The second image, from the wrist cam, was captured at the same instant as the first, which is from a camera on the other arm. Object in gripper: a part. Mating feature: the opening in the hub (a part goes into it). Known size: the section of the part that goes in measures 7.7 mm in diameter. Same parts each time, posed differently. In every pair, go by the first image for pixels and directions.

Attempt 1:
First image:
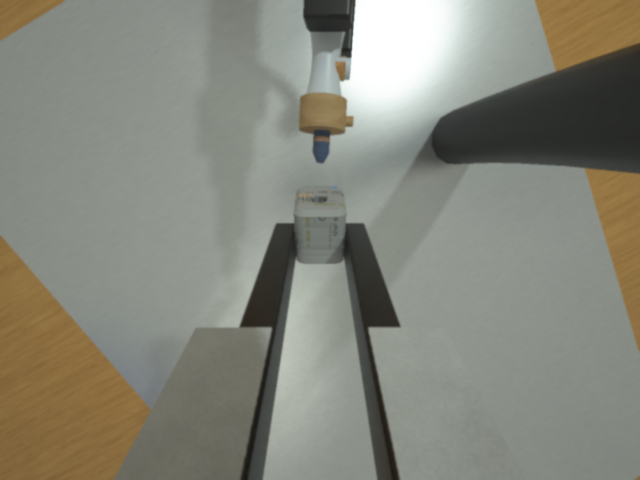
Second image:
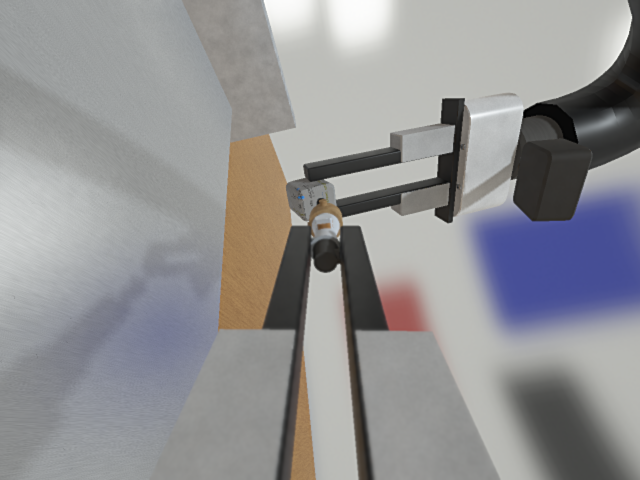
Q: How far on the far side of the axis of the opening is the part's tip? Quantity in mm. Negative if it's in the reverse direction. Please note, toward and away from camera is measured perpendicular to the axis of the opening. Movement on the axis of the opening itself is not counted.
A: 4.1
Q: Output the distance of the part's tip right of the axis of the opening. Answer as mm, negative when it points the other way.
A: 0.5
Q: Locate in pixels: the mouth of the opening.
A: [319, 199]
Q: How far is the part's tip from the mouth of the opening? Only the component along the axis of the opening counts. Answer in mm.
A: 16.6 mm

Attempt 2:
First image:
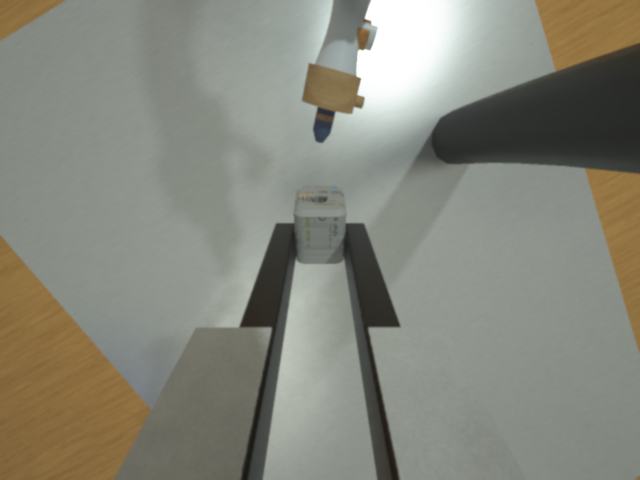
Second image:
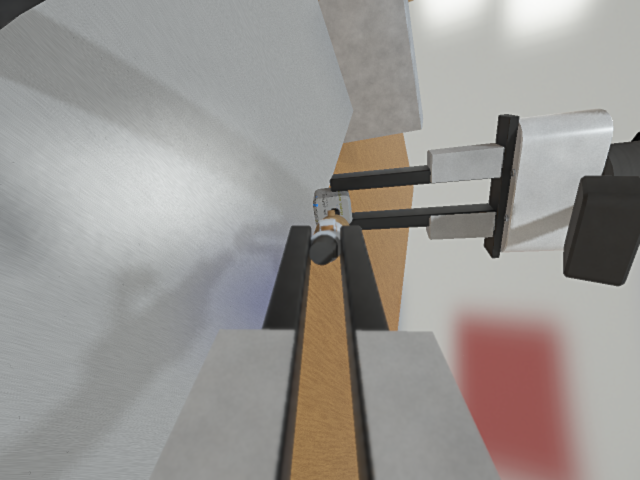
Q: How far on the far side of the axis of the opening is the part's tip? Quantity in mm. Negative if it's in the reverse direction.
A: -0.1
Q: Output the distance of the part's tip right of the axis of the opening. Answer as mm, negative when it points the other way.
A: 0.0
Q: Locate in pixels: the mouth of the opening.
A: [319, 199]
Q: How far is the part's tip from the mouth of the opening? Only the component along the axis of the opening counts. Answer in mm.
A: 27.4 mm

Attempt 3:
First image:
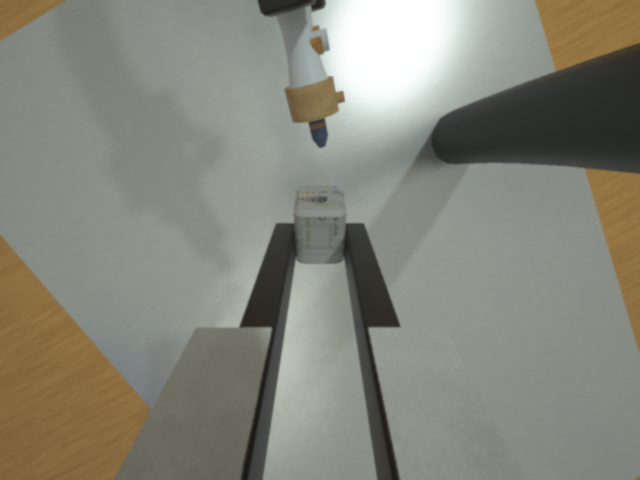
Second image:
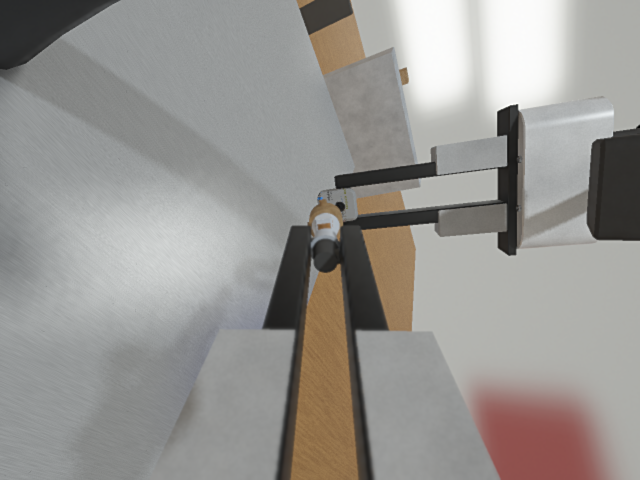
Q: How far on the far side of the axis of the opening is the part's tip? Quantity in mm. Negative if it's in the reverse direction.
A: 10.5
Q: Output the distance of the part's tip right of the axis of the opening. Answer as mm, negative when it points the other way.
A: 1.4
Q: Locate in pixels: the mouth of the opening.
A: [319, 199]
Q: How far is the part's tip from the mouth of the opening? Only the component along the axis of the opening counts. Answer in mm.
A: 22.1 mm

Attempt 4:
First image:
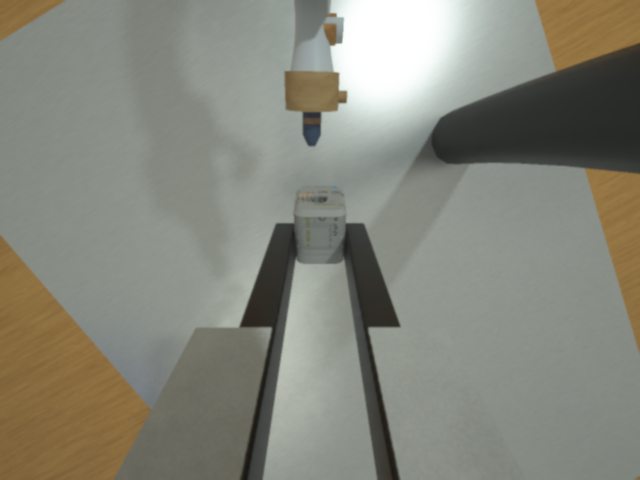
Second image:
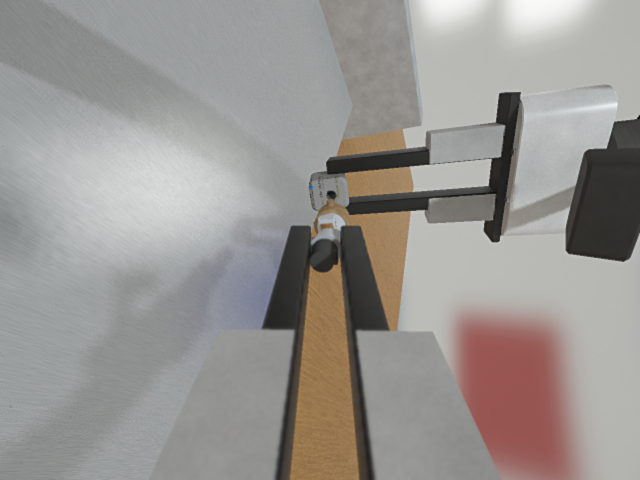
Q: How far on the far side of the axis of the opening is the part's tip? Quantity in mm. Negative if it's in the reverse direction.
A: -1.9
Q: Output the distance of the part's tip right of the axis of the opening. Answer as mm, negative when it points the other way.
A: -3.2
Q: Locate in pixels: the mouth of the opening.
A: [319, 199]
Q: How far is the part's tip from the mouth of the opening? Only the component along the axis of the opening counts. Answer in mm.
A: 26.4 mm

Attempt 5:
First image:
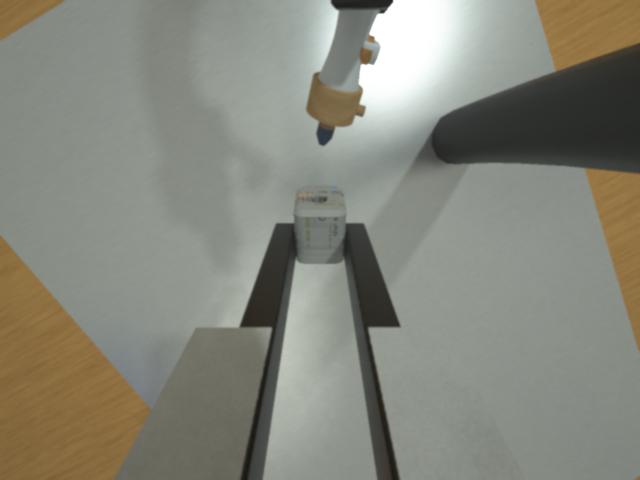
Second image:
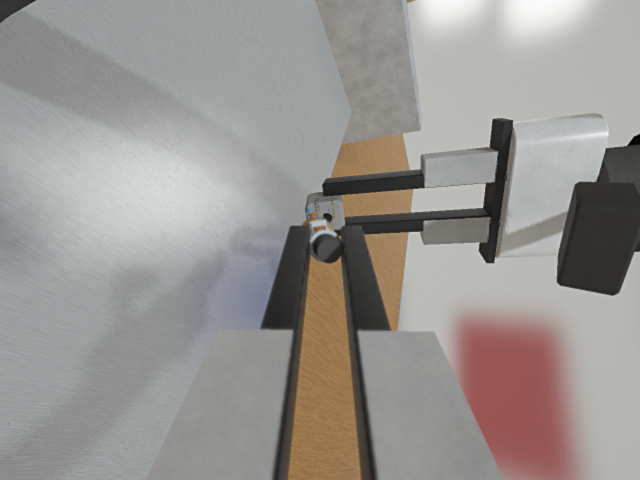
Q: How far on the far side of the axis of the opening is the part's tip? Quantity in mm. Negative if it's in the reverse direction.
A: 10.0
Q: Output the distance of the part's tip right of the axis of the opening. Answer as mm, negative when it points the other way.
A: 1.3
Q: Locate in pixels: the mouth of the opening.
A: [319, 199]
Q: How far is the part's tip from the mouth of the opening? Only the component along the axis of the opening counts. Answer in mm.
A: 23.5 mm
